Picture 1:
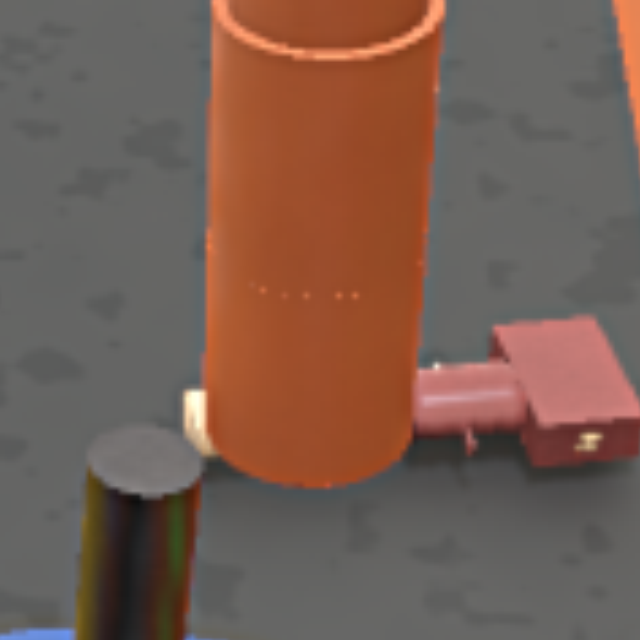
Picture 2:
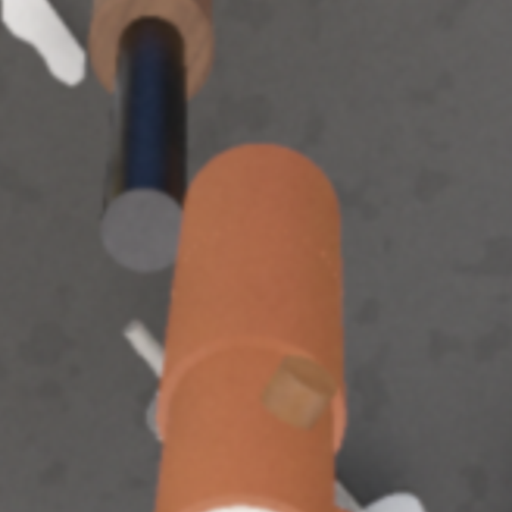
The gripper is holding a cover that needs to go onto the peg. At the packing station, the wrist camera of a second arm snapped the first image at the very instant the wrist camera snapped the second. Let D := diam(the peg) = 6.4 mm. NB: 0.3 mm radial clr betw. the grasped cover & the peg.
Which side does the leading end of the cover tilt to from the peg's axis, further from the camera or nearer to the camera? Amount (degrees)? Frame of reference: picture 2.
Nearer, 2.0°
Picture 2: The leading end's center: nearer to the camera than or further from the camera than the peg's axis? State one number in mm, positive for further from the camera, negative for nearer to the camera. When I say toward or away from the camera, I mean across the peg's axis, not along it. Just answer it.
-1.8
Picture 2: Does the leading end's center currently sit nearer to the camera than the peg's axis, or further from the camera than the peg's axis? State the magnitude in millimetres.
Nearer, 1.8 mm
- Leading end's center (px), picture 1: [307, 426]
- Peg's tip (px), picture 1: [145, 459]
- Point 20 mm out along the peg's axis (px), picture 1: [173, 144]
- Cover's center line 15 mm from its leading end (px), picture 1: [318, 194]
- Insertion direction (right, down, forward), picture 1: [0.00, 0.82, 0.57]
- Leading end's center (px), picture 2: [261, 217]
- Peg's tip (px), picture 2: [144, 231]
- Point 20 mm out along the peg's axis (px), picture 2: [139, 366]
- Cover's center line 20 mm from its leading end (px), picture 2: [253, 363]
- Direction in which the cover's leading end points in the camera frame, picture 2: [0.01, -0.65, 0.76]
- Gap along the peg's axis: 2.1 mm
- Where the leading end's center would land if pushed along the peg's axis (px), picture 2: [260, 205]
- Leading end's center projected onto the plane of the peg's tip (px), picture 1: [303, 457]
